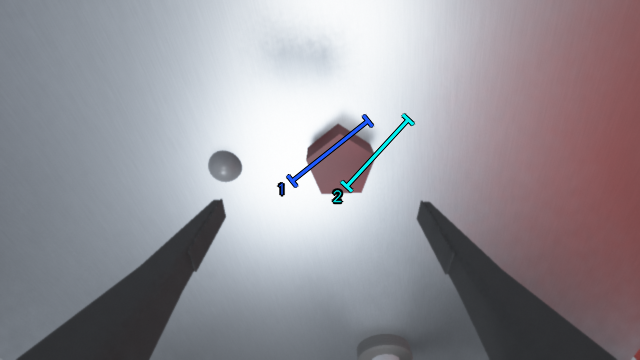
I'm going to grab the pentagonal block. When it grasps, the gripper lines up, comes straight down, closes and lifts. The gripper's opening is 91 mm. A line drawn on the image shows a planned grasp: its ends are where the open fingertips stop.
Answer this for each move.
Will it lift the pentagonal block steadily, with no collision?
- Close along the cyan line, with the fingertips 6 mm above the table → No.
